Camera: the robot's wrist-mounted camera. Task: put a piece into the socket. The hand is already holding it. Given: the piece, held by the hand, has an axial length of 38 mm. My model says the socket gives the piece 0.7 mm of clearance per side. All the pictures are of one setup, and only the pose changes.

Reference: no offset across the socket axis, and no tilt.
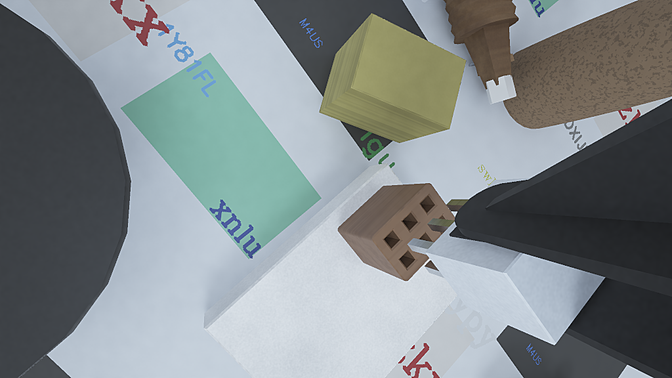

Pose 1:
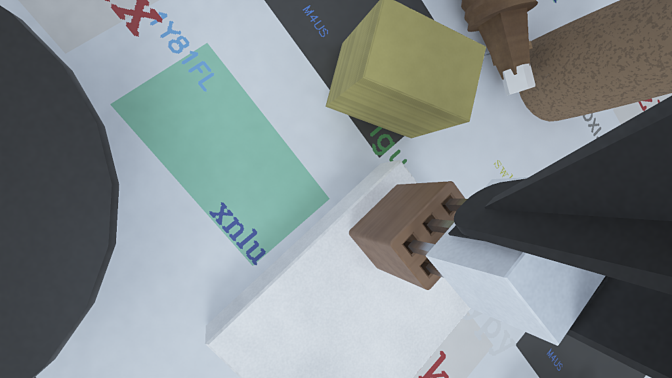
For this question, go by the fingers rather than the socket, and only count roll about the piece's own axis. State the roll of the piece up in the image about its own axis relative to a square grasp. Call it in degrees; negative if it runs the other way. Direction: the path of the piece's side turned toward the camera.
-3

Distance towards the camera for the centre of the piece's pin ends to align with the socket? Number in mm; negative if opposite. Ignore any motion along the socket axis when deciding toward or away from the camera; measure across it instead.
-0.1

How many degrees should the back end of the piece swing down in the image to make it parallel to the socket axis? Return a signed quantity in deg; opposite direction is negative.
0
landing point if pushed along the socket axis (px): (440, 235)
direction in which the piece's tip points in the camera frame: [-0.33, 0.02, 0.94]
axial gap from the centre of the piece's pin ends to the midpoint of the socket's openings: 0.1 mm
